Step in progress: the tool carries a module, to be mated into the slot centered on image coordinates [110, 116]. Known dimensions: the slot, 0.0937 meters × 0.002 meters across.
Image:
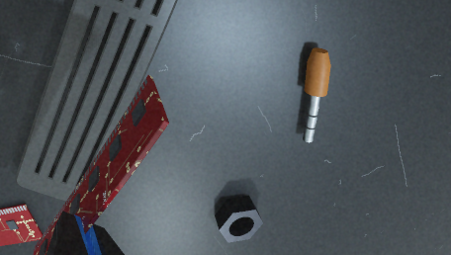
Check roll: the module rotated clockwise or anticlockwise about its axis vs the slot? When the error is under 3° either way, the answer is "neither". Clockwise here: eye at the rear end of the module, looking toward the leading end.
clockwise
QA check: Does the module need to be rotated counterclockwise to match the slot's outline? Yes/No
Yes
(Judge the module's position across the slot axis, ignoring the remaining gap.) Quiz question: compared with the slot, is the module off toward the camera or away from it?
Away from it
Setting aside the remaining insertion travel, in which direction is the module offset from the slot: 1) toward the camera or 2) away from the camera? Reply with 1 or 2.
2
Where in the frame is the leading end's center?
(84, 177)
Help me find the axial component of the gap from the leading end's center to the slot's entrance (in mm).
43.4
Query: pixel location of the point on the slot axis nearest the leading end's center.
(112, 168)
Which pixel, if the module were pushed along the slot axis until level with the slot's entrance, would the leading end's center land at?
(89, 123)
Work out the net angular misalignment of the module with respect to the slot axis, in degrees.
0
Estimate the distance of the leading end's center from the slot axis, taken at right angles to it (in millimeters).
11.2
